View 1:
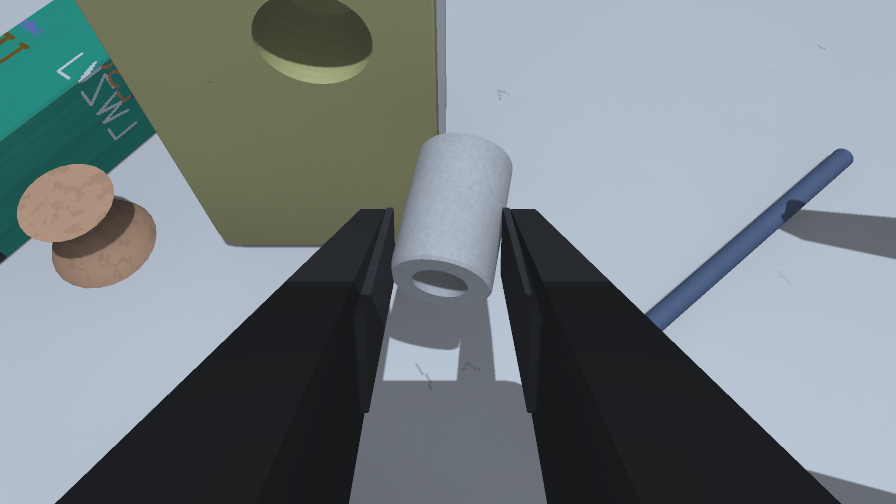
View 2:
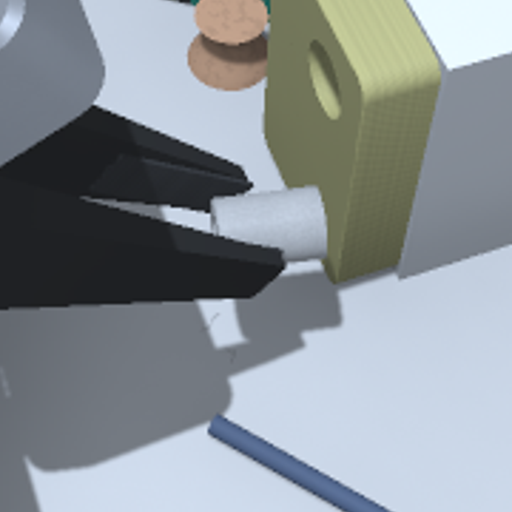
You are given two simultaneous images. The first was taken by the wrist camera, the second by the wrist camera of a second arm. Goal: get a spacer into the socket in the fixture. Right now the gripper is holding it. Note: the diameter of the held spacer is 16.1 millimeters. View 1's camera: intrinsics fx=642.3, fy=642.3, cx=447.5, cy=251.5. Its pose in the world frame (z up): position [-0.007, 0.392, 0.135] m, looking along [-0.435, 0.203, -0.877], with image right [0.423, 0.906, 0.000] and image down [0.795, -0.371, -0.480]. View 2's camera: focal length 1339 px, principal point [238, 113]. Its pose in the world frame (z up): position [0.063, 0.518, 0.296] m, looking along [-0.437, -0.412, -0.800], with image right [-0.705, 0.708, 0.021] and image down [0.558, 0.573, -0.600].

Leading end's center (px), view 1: [465, 163]
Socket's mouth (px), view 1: [312, 41]
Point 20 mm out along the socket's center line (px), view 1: [298, 146]
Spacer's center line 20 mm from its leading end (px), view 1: [443, 266]
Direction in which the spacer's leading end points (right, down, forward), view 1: [0.18, -0.86, 0.48]
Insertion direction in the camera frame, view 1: [0.00, -0.88, 0.48]
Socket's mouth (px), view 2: [324, 79]
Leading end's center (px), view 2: [319, 222]
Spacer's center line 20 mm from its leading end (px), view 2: [229, 233]
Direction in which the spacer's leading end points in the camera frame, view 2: [0.99, -0.12, 0.12]
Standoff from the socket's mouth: 9.4 mm
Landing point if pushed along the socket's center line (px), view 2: [358, 210]
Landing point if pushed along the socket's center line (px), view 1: [464, 120]
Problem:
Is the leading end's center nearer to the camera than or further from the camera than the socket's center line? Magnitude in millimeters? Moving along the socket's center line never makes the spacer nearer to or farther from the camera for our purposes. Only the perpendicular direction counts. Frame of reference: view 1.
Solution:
Further, 15.6 mm
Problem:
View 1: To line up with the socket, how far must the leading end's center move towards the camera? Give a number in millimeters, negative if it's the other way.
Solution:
15.6
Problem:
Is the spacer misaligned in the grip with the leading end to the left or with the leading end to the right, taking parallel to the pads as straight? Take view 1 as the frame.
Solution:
Right
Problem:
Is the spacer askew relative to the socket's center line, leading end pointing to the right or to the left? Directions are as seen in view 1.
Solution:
Right
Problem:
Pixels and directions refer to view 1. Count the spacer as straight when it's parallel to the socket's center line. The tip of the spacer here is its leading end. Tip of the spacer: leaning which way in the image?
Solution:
Right
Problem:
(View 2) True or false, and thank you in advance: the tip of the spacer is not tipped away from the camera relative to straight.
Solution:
True
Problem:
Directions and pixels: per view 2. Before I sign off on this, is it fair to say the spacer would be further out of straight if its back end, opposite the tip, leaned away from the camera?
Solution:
Yes
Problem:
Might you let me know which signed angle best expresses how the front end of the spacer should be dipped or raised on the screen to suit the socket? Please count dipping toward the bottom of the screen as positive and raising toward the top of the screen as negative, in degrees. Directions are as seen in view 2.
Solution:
-9°
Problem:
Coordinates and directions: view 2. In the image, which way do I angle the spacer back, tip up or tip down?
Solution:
Tip up
